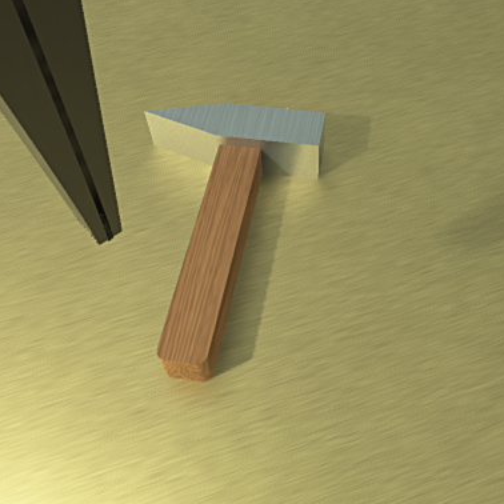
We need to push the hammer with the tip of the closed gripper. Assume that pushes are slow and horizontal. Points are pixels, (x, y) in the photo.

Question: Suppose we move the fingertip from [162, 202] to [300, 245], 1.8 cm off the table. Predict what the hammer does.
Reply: It slides, and turns counterclockwise by about 40° (seen from above).
